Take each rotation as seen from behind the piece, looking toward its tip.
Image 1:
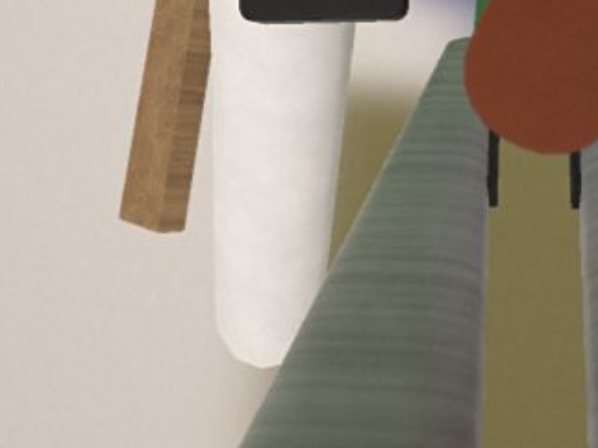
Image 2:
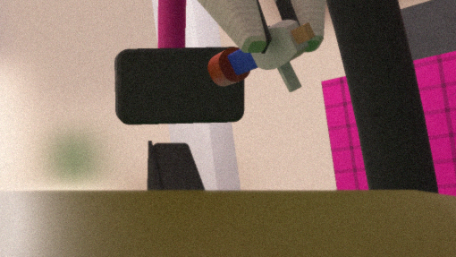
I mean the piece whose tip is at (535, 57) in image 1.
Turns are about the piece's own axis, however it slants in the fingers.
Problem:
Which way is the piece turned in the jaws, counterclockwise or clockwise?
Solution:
Clockwise
